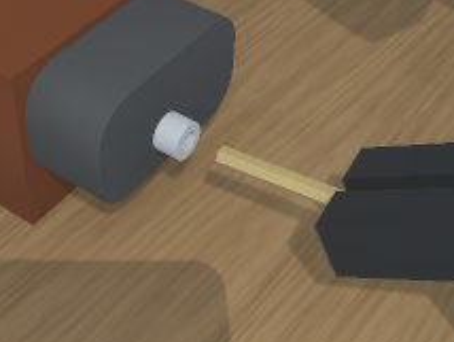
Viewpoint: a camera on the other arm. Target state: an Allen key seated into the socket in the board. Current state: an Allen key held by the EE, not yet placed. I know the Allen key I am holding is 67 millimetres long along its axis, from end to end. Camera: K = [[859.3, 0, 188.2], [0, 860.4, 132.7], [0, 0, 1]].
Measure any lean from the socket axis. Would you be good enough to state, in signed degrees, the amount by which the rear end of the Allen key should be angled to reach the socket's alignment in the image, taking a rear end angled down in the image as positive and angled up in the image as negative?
+6°
